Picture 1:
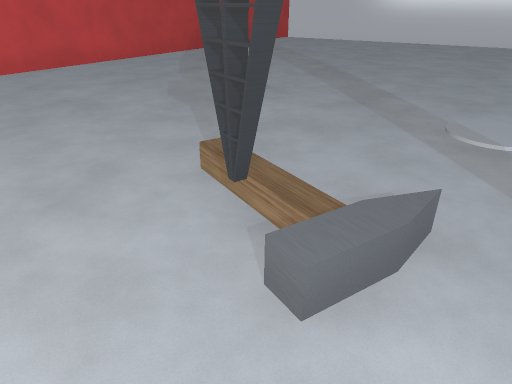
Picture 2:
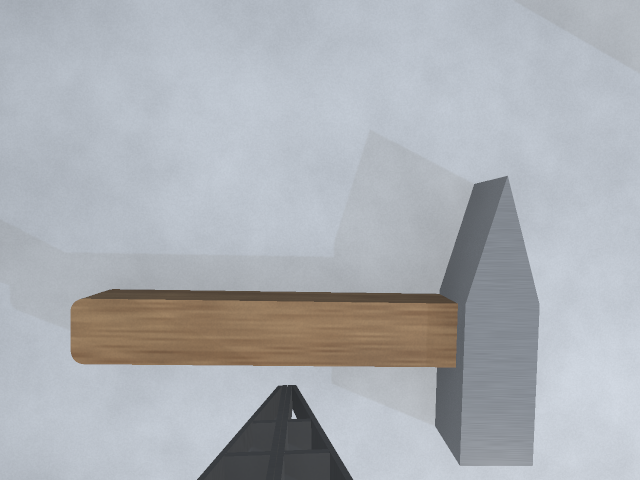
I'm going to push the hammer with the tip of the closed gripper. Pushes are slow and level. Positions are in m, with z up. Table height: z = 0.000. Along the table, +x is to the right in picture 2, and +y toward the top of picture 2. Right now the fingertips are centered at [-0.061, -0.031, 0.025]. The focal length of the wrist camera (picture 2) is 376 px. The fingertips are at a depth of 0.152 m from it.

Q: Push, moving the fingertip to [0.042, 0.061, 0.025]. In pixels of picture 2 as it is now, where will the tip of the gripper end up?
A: [542, 168]

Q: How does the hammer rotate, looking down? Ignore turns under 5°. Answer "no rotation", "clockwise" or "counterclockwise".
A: clockwise

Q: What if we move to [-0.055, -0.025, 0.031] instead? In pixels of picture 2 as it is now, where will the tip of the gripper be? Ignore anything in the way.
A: [300, 387]

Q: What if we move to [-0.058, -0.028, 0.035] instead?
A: [294, 401]
